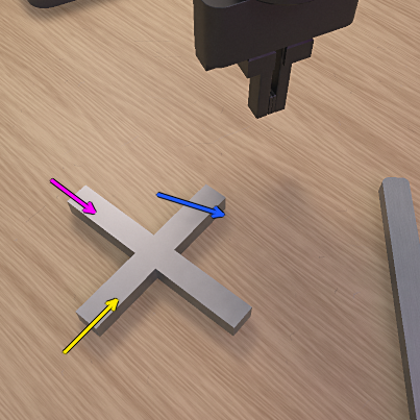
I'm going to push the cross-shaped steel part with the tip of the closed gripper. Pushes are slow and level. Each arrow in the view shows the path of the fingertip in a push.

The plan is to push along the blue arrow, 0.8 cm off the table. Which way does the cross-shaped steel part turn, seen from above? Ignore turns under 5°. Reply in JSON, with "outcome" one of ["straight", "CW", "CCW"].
{"outcome": "CW"}
